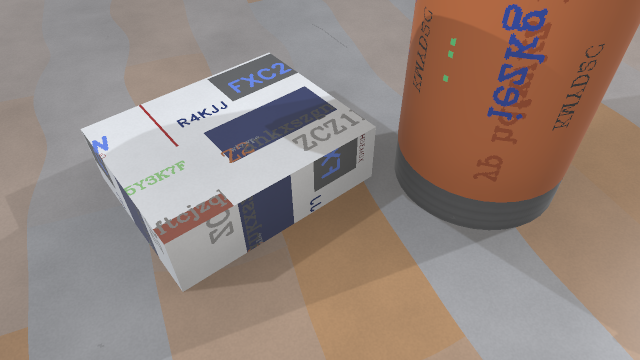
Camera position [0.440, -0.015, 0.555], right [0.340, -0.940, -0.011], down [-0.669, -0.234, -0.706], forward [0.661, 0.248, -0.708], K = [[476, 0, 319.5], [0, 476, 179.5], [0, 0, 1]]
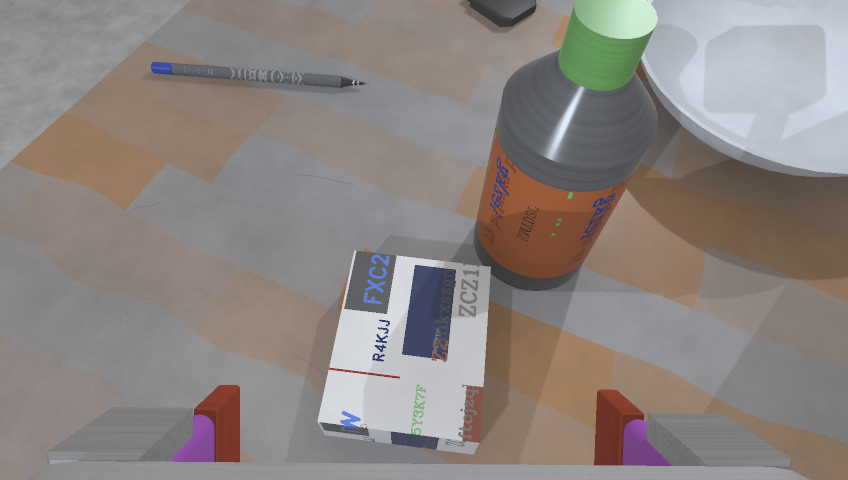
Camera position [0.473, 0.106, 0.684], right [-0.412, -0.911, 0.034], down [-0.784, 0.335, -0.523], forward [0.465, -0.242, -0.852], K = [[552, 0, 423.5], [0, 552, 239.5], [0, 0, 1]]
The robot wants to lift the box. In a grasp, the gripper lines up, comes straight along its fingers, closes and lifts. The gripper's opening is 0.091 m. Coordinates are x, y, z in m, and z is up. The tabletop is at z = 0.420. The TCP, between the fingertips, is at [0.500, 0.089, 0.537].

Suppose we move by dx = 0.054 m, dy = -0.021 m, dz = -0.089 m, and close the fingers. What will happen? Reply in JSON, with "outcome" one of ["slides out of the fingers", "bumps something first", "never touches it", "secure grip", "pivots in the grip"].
{"outcome": "secure grip"}
